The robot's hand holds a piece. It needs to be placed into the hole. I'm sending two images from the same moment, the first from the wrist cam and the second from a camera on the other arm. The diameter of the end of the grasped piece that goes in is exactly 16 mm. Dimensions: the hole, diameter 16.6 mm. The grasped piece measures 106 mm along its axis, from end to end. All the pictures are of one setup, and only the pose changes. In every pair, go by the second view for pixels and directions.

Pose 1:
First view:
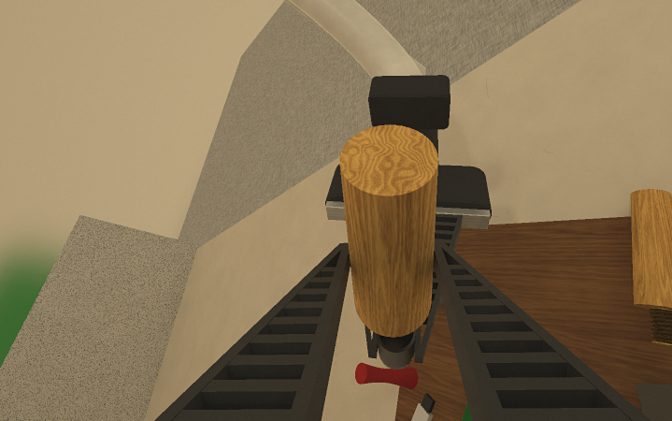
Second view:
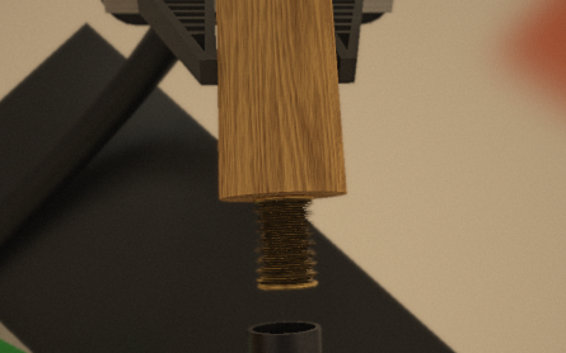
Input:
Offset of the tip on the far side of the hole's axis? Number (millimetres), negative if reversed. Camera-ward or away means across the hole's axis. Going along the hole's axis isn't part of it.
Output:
-1.8
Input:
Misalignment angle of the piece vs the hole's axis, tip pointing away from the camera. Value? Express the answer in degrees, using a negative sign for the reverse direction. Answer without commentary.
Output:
0
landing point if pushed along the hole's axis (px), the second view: [289, 328]

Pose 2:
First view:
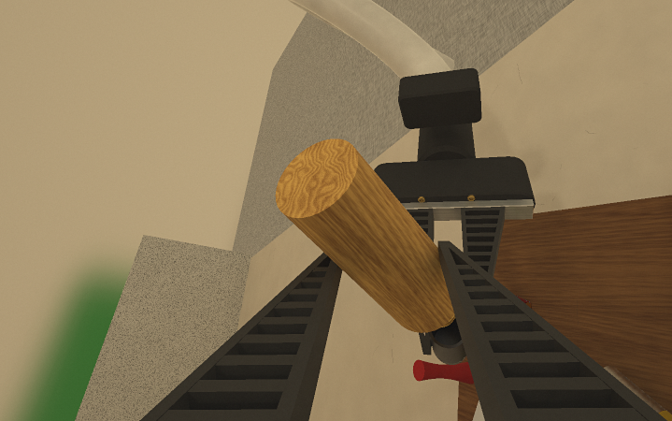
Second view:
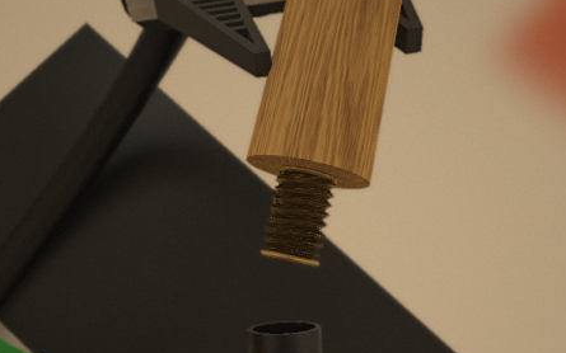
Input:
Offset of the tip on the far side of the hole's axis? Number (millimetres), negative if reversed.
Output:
-1.3
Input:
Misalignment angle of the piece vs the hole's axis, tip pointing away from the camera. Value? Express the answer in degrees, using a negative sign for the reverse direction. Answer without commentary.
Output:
-3
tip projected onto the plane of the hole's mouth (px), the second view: [292, 328]

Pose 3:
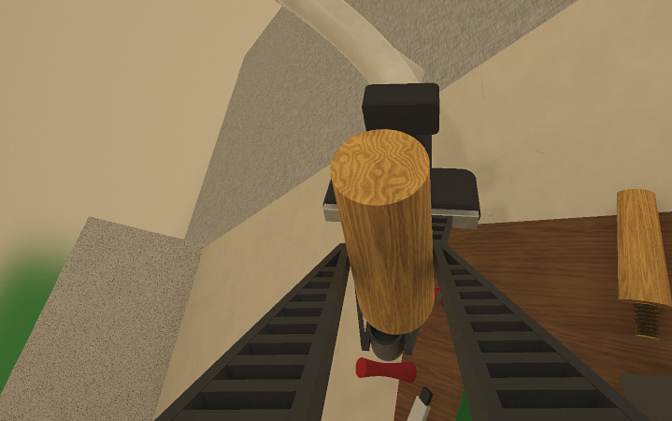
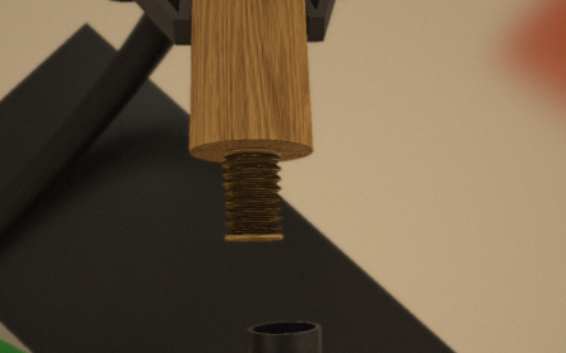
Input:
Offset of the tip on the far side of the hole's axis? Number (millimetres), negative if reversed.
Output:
2.5
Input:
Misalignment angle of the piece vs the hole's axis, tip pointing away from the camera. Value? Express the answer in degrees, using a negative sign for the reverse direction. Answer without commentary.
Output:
-2
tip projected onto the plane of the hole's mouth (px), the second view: [258, 327]

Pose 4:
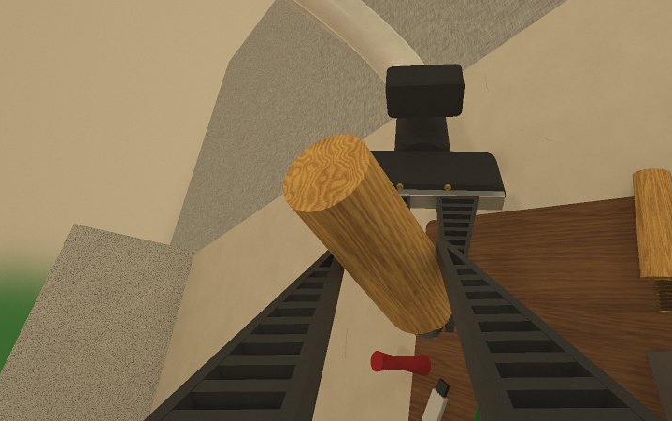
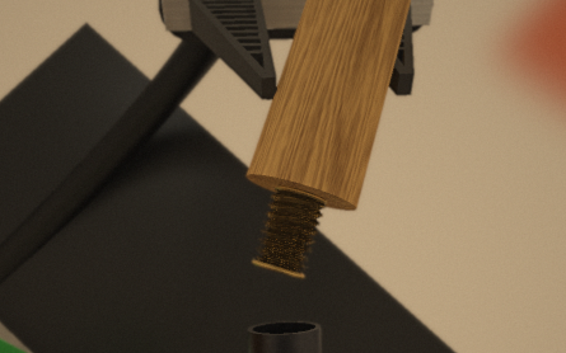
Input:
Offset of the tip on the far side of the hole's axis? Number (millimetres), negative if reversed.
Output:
11.1
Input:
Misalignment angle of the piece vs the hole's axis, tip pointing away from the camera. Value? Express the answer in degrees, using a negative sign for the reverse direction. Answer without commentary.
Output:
-3
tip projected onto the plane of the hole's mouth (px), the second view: [280, 320]

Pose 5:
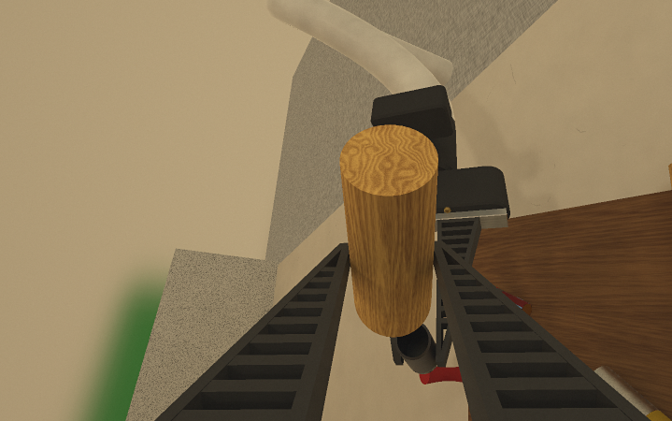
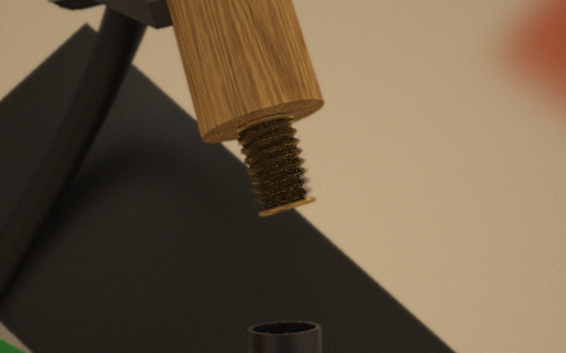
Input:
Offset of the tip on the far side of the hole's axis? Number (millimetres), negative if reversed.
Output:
0.1
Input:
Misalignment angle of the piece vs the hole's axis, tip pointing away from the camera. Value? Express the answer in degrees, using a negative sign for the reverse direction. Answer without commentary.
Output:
2
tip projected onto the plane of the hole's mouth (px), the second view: [293, 327]
